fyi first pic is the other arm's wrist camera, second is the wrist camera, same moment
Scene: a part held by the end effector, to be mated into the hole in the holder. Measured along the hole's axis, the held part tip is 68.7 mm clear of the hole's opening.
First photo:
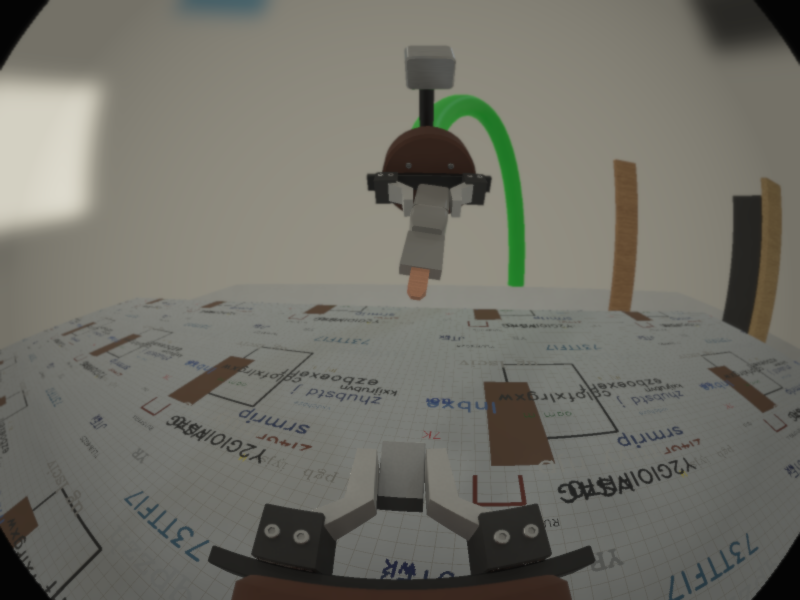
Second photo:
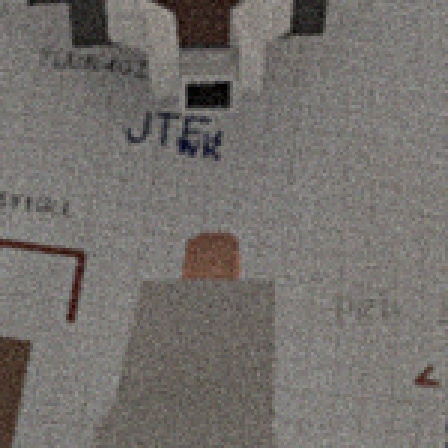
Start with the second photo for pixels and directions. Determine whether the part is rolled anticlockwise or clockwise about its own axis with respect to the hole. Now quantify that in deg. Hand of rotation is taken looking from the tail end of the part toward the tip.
4° anticlockwise
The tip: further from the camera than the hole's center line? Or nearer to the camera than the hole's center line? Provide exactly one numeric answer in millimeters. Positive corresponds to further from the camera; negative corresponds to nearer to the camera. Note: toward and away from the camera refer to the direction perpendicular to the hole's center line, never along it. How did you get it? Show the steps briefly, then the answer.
The second photo: tip at [215, 237], hole at [208, 95]
The first photo: tip at [415, 298], hole at [404, 444]
Let g be the gap along the axis, d the offset away from the second photo's camera, and s the offset to the right in the second photo
s ≈ -1.2 mm
In the second photo it looks 26.7 mm out along the axis: 0.4 g + 0.92 d + 0.01 s = 26.7
In the first photo it looks 67.2 mm out along the axis: 0.98 g - 0.22 d + 0.01 s = 67.2
Solving: g = 68.4 mm, d = -0.7 mm
Answer: -0.7
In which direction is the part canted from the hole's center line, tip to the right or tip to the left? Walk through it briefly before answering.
Tip at [215, 237]
30 mm back along its center line: [204, 339]
If it were straight, that would be at [222, 339]
The difference has a component of 18.3 px to the left
At about 6.29 px/mm, that's 18.3 / 6.29 = 2.9 mm
Its tail end leans asin(2.9 / 30) = 6° that way, so its tip points to the right
Answer: Right
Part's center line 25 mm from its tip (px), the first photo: [421, 264]
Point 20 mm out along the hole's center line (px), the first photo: [407, 394]
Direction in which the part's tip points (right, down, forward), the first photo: [-0.16, 0.73, -0.66]
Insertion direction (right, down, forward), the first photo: [-0.07, 0.74, -0.67]
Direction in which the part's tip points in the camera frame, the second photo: [0.15, -0.45, 0.88]
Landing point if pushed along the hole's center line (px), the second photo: [203, 92]
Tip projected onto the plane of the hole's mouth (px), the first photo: [407, 444]
